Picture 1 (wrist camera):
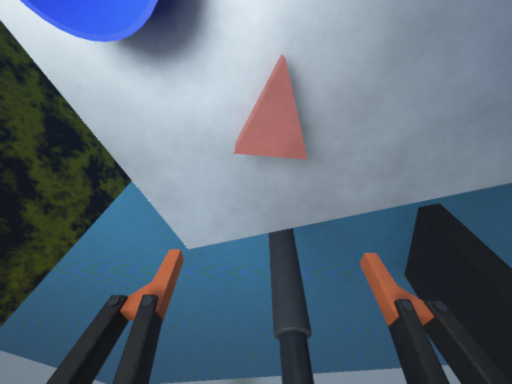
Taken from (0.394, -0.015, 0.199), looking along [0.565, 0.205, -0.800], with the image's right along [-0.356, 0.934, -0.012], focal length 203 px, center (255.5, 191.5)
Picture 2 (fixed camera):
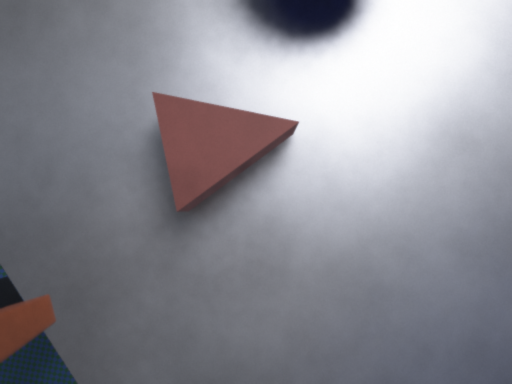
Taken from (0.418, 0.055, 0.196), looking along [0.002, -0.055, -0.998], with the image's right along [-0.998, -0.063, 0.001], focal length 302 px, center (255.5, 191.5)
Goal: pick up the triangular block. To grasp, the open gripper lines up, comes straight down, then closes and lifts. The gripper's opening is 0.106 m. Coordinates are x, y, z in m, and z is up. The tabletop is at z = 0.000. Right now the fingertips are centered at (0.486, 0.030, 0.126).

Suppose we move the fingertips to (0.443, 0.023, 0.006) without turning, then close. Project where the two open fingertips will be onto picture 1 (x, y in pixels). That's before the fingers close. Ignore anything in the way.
(220, 118) and (334, 119)

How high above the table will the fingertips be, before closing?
0.006 m

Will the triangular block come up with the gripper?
Yes

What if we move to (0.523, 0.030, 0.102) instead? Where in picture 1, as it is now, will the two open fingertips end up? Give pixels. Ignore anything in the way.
(184, 256) and (319, 258)

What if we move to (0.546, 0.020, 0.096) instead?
(170, 262) and (293, 265)

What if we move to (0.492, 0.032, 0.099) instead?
(196, 227) and (345, 230)

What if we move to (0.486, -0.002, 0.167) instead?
(70, 325) and (338, 330)

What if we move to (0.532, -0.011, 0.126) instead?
(112, 279) and (268, 282)

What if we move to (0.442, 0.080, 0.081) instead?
(285, 180) and (437, 183)

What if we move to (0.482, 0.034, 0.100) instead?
(201, 220) and (356, 223)

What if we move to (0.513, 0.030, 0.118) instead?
(180, 267) and (332, 270)
